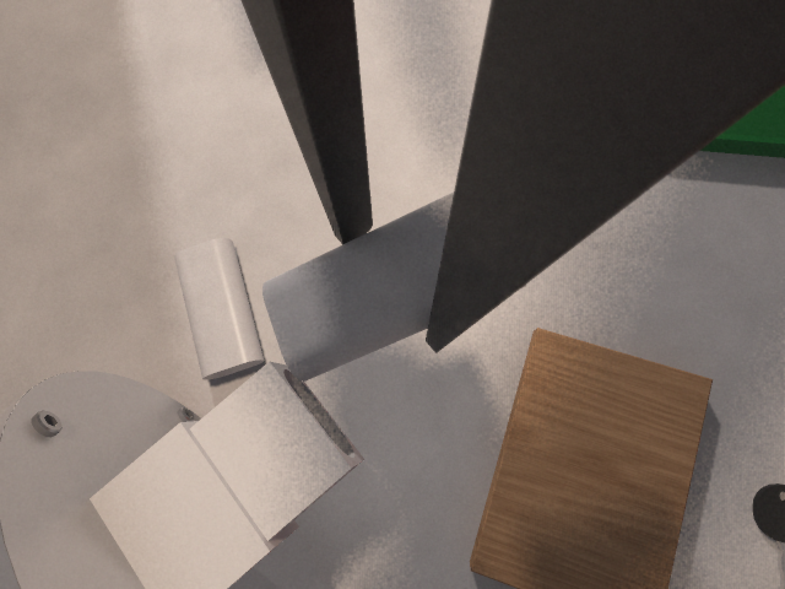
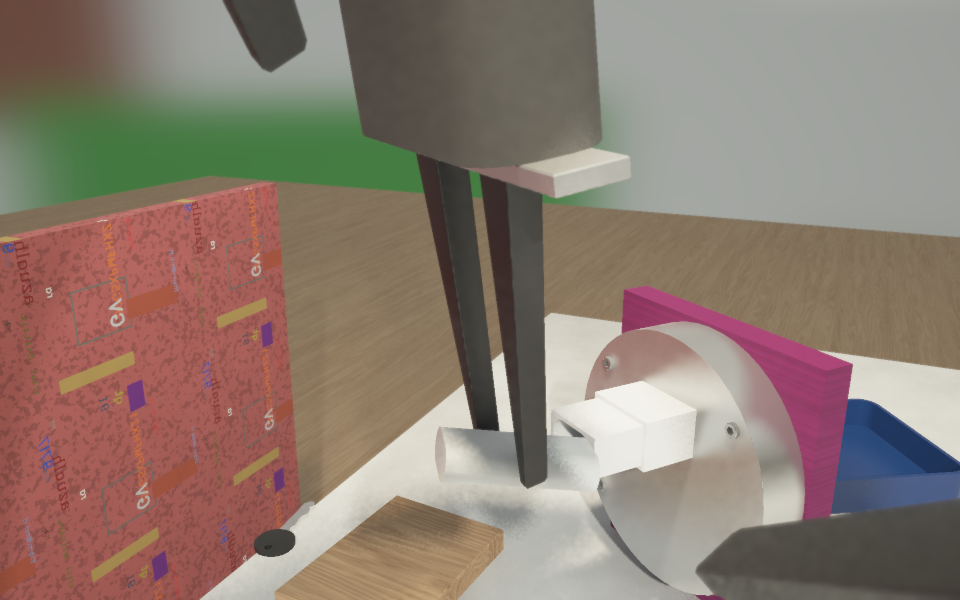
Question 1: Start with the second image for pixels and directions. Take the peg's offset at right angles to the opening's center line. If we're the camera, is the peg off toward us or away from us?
toward us
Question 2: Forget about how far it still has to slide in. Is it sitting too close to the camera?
Yes
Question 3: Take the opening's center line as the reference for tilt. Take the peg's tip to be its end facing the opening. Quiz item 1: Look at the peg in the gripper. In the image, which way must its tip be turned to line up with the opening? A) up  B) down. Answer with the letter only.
A
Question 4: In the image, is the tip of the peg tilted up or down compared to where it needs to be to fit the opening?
down
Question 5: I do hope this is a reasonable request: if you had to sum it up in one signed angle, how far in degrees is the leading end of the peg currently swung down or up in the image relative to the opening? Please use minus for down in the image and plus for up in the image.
-18°
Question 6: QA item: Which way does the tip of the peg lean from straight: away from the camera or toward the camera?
The tip leans 11° toward the camera.
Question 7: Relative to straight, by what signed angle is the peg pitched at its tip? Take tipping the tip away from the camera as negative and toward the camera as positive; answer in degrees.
+11°
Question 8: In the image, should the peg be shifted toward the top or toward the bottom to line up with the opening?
Toward the top
